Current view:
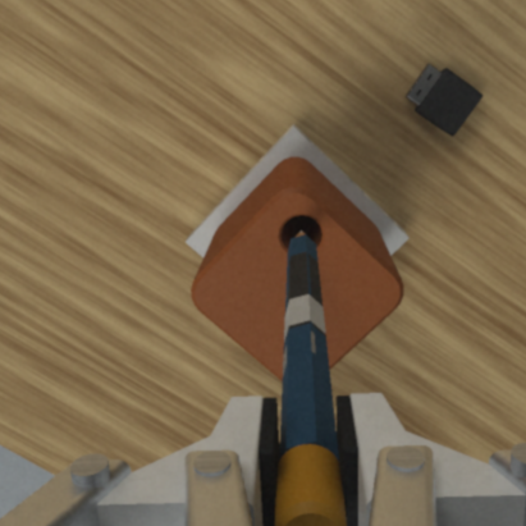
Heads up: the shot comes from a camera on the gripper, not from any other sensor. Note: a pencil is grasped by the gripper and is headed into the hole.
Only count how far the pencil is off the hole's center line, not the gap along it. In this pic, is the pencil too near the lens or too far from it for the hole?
Too near
